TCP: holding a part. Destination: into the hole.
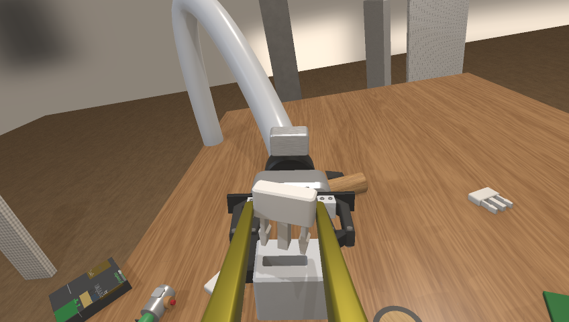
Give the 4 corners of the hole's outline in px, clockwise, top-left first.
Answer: (262, 256), (307, 255), (307, 265), (262, 266)

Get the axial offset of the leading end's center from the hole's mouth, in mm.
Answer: 28

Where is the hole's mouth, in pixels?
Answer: (285, 260)

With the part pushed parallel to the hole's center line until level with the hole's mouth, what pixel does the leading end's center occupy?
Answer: (285, 278)

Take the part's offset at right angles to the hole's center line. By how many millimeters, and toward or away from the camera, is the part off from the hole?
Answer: 14 mm toward the camera.

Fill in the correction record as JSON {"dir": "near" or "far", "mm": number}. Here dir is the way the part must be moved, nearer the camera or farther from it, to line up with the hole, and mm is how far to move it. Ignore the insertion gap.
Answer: {"dir": "far", "mm": 14}

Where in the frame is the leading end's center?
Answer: (284, 245)

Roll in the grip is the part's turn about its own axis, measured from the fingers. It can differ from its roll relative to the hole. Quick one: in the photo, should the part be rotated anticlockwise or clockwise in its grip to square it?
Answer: It should be rotated anticlockwise in its grip.

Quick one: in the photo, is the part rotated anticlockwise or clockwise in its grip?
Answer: It's rotated clockwise in its grip.

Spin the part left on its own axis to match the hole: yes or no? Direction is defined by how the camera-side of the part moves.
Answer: no

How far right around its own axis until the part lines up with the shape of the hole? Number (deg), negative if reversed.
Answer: 16

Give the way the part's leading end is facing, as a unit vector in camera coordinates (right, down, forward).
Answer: [0.00, 0.87, 0.50]

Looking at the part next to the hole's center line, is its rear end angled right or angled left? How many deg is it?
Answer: 1 deg right

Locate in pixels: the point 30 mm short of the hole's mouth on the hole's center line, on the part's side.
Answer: (283, 226)

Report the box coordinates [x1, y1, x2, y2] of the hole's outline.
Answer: [262, 255, 307, 266]

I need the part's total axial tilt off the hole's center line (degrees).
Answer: 1
